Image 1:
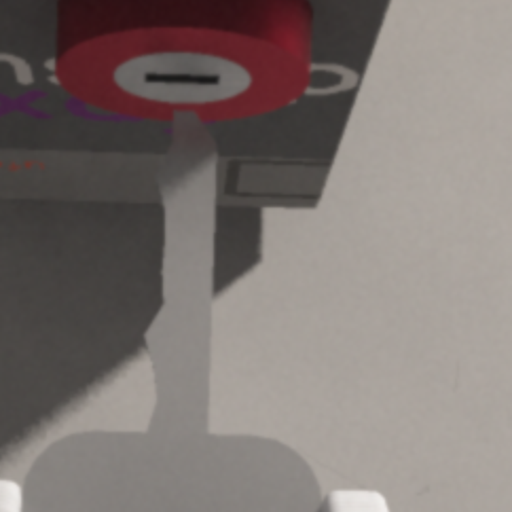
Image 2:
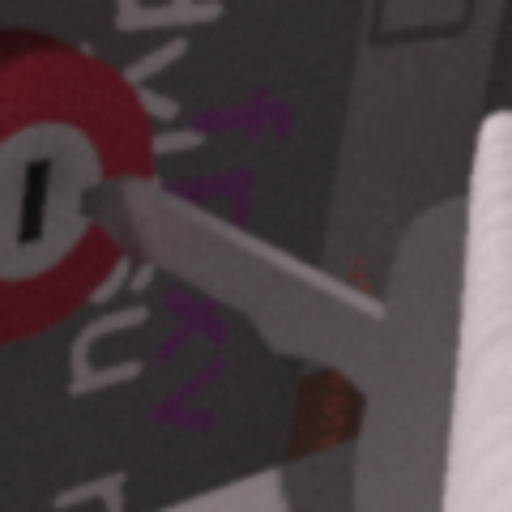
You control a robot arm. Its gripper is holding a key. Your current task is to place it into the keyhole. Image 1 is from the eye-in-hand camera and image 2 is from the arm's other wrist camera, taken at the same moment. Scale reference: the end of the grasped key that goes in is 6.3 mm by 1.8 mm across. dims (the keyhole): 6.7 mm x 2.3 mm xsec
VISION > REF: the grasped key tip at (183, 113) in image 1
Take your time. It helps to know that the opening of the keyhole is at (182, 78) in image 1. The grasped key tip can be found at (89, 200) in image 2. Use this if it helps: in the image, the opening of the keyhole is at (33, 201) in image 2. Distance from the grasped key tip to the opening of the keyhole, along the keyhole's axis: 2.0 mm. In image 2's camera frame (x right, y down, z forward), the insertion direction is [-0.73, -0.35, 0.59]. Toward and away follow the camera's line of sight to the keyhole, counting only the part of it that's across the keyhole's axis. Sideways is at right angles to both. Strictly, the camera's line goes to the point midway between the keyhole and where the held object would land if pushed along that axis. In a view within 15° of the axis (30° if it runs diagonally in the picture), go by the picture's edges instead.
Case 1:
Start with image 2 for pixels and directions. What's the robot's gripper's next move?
Move the key 2.2 mm toward the bottom of the picture and 2.9 mm toward the viewer. Then slide it straight in.
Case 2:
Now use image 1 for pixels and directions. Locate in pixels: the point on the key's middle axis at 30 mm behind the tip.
(173, 439)
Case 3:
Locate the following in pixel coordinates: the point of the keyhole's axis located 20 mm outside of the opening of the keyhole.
(173, 299)
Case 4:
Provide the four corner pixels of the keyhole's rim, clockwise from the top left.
(144, 72), (219, 74), (219, 84), (145, 81)
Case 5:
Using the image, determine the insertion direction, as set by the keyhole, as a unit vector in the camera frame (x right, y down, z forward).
[0.04, -1.00, 0.03]
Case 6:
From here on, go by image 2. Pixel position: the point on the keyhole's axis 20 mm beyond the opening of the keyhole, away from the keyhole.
(216, 311)
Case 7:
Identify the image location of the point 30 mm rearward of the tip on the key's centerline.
(391, 365)
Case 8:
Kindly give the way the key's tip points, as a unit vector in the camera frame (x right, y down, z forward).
[-0.75, -0.34, 0.57]
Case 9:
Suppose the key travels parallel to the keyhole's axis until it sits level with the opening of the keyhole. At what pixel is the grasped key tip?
(73, 190)
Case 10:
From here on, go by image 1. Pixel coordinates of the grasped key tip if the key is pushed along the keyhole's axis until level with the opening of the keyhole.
(184, 92)
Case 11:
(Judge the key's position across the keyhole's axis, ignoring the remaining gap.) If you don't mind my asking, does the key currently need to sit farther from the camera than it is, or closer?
closer
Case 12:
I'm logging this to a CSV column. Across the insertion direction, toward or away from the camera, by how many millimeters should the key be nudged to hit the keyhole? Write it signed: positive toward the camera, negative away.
3.6
